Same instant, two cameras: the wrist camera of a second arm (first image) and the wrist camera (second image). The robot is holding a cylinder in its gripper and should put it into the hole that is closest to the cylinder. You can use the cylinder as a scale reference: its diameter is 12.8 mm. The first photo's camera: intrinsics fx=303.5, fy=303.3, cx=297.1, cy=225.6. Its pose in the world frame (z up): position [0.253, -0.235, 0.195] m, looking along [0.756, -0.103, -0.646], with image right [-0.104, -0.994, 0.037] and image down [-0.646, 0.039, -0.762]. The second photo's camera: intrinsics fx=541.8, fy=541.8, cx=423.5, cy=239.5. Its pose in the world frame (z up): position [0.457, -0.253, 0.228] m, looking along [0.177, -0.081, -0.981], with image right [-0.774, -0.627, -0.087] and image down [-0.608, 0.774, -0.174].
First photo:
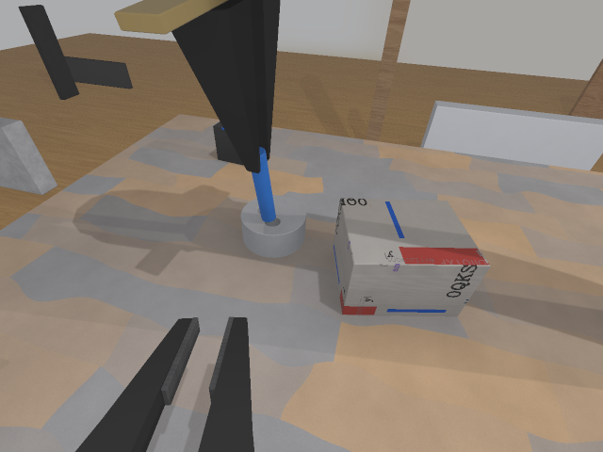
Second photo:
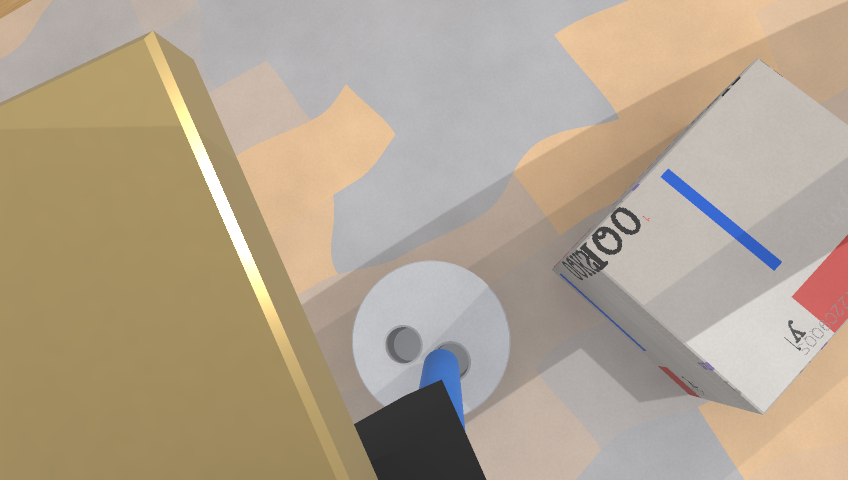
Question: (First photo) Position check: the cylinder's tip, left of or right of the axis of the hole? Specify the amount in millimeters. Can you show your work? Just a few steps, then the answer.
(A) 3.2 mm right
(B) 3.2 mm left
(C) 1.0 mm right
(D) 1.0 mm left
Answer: Leading end at (268, 217), hole at (272, 221)
Gap along the axis ≈ 3.0 mm
Pushed straight in, it lands at (268, 220)
Its miss has a component of 3.7 px left
Scale that way ≈ 1.15 px/mm
Offset = 3.7 / 1.15 = 3.2 mm
Final answer: B

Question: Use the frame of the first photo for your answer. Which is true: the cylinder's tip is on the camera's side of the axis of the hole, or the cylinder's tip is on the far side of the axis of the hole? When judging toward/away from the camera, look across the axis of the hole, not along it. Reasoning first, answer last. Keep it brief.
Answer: Leading end at (268, 217), hole at (272, 221)
Gap along the axis ≈ 3.0 mm
Pushed straight in, it lands at (268, 220)
Its miss has a component of 1.1 px away from the camera
Scale that way ≈ 0.73 px/mm
Offset = 1.1 / 0.73 = 1.5 mm
Final answer: Far side

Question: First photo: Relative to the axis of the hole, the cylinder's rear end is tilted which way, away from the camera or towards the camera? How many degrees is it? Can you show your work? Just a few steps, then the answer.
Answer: Leading end at (268, 217)
30 mm back along its center line: (263, 191)
If it were straight, that would be at (267, 188)
The difference has a component of 3.0 px towards the camera
At about 0.7 px/mm, that's 3.0 / 0.7 = 4.3 mm
Its rear end leans asin(4.3 / 30) = 8° that way, so its leading end points away from the camera
Final answer: Towards, 8°

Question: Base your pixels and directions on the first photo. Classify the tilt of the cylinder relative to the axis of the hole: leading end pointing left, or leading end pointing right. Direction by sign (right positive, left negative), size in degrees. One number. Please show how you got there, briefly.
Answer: Leading end at (268, 217)
30 mm back along its center line: (263, 191)
If it were straight, that would be at (267, 188)
The difference has a component of 4.0 px left
At about 1.26 px/mm, that's 4.0 / 1.26 = 3.2 mm
Its rear end leans asin(3.2 / 30) = 6° that way, so its leading end points right
Final answer: 6
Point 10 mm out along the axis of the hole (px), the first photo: (272, 211)
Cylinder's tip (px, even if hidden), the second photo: (441, 366)
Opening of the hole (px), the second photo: (450, 361)
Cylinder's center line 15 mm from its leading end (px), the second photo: (440, 376)
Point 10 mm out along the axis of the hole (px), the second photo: (449, 363)
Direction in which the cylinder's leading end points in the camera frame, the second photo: [0.04, 0.00, 1.00]
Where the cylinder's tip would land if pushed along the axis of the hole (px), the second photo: (441, 365)

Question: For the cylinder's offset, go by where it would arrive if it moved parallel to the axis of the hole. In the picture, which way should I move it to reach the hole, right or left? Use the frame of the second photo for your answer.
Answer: right
